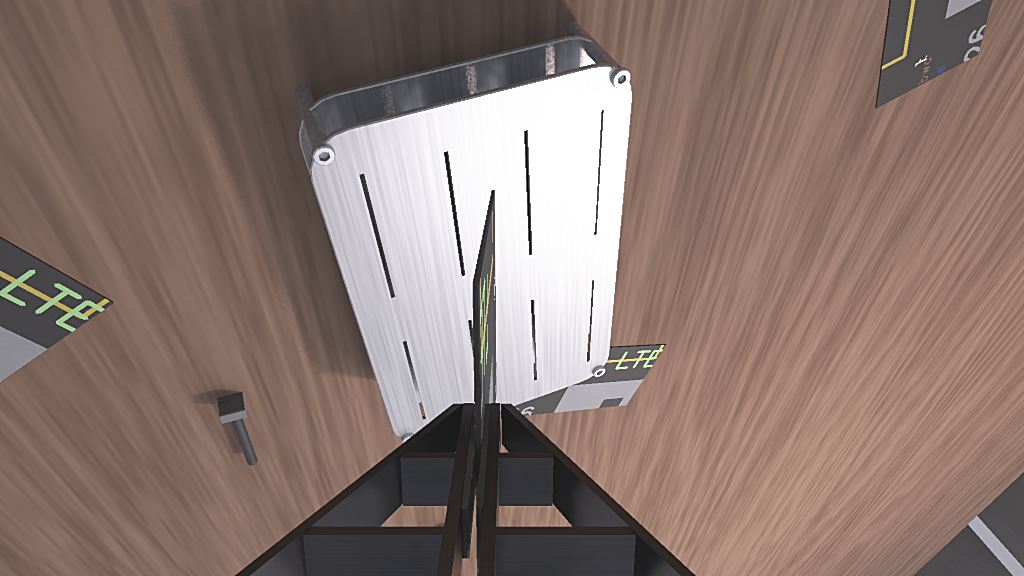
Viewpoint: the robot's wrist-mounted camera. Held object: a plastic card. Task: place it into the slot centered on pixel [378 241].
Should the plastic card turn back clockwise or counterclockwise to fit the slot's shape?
counterclockwise

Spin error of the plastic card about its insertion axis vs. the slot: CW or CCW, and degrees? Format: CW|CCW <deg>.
CW 9

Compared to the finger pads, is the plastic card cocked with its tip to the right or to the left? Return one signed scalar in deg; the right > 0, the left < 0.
0

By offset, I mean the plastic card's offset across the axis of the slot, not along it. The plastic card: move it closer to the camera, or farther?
Farther

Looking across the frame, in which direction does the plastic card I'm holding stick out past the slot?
To the right.

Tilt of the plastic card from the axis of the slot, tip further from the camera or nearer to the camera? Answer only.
Further

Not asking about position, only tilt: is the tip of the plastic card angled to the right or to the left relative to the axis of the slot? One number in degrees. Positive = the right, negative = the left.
12

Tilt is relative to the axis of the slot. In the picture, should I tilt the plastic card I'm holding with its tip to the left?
Yes

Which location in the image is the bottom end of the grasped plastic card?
(494, 295)

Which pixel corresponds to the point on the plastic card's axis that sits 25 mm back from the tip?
(491, 327)

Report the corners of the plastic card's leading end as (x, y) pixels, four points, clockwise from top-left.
(491, 195), (495, 195), (496, 388), (493, 388)

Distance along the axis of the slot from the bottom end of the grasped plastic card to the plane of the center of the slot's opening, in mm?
57 mm

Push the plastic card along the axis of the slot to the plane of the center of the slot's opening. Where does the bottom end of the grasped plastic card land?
(430, 170)

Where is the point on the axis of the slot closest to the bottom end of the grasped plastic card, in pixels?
(428, 372)

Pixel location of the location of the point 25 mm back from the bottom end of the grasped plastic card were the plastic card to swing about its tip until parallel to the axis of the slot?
(531, 369)

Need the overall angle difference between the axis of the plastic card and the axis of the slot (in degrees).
37
